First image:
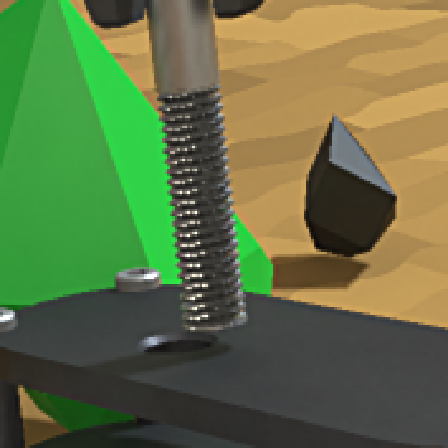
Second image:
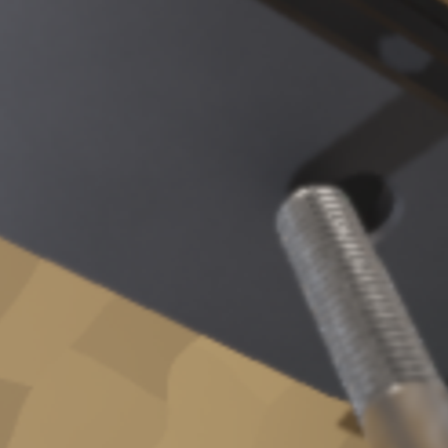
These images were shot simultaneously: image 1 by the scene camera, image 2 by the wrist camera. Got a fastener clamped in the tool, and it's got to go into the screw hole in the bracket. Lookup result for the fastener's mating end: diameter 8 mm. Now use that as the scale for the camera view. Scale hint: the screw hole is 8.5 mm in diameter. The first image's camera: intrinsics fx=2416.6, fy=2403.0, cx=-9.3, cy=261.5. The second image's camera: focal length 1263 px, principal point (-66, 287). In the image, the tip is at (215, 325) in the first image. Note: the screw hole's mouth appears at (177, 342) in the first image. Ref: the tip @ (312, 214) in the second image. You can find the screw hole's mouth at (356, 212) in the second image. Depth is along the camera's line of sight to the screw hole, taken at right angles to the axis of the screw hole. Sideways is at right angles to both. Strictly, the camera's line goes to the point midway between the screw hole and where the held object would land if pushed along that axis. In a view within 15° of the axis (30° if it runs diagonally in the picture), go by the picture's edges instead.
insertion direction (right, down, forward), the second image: [-0.02, -0.62, 0.79]
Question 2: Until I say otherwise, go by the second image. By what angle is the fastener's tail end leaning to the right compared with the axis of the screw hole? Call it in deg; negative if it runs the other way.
1
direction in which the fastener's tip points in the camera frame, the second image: [-0.05, -0.63, 0.77]
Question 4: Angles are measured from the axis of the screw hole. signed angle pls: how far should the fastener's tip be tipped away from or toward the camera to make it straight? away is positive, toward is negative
+2°
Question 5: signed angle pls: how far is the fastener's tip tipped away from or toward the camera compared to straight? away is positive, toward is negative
-2°
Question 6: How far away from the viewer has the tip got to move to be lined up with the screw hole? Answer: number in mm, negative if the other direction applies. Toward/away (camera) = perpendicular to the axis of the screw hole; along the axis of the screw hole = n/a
4
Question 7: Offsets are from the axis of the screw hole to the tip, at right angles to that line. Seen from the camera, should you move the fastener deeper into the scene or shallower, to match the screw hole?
Deeper
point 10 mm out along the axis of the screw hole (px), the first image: (169, 264)
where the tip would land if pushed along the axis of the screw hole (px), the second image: (306, 199)
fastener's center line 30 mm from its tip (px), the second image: (409, 420)
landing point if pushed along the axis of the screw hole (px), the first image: (217, 346)
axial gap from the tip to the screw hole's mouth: 3 mm
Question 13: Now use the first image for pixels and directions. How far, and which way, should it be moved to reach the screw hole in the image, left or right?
5 mm left
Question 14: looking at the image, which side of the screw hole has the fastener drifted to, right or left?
right
